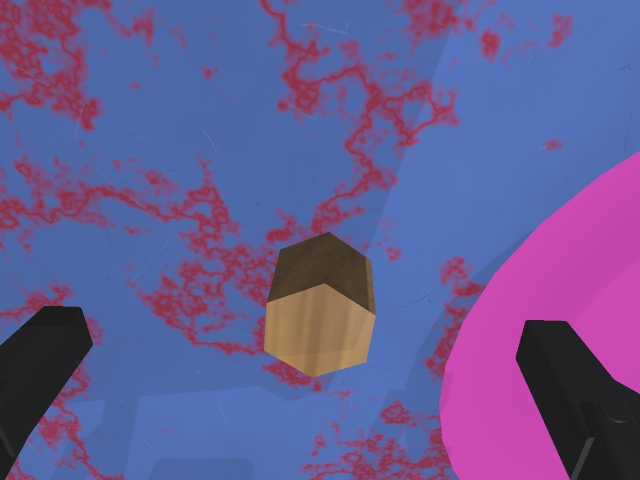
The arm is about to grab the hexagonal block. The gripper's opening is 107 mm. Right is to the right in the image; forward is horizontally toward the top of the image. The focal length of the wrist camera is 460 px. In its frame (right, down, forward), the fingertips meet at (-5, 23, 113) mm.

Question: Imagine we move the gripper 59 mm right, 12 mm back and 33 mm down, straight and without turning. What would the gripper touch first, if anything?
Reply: The hexagonal block

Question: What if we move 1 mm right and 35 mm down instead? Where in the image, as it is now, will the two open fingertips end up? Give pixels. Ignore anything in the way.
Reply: (143, 255) and (485, 263)
